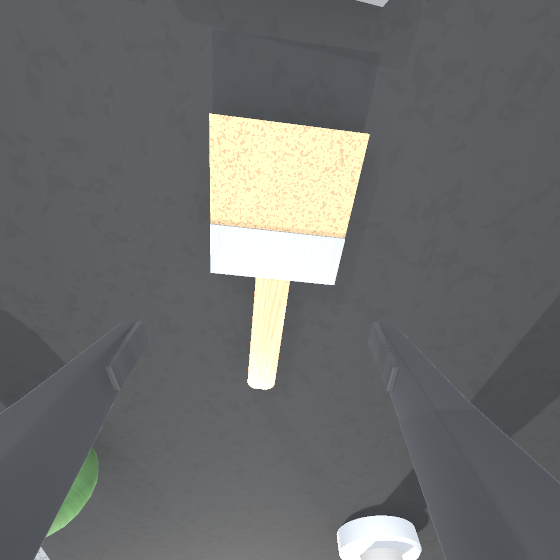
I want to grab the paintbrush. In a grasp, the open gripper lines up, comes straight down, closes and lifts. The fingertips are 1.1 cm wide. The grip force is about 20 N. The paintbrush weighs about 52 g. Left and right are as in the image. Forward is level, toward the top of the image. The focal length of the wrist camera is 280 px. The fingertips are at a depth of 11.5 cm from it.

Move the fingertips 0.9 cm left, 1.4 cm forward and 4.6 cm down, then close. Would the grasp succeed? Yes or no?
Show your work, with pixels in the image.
Open fingertips: (158, 254) and (332, 254)
Their height above the table: 0.5 cm
Way in: a finger hits the paintbrush at (338, 267).
Answer: No
